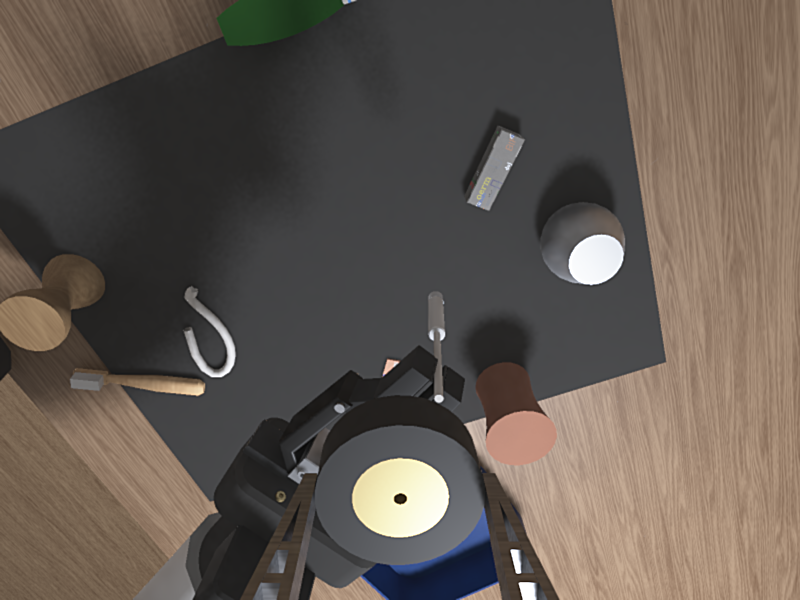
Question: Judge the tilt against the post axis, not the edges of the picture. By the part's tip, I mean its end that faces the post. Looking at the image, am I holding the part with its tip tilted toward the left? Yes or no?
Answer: Yes

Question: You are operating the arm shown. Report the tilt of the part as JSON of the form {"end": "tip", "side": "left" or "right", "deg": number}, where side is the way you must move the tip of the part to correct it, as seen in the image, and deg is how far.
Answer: {"end": "tip", "side": "right", "deg": 4}

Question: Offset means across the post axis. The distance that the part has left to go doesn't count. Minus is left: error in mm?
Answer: -12.7 mm

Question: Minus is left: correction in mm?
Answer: 12.7 mm

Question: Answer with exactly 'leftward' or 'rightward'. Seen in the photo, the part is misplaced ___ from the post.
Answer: leftward

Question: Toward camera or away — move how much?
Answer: 11.7 mm away from the camera.

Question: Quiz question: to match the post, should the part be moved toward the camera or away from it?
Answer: Away from it

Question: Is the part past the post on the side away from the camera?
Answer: No
